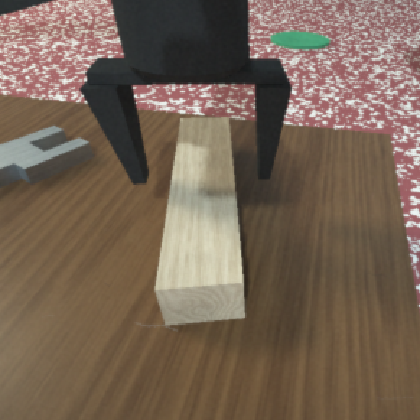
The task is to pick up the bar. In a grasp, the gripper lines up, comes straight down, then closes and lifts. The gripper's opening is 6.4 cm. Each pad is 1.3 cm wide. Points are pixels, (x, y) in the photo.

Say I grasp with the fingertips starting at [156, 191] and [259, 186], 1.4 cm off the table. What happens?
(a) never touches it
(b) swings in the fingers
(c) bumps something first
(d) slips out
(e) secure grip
e
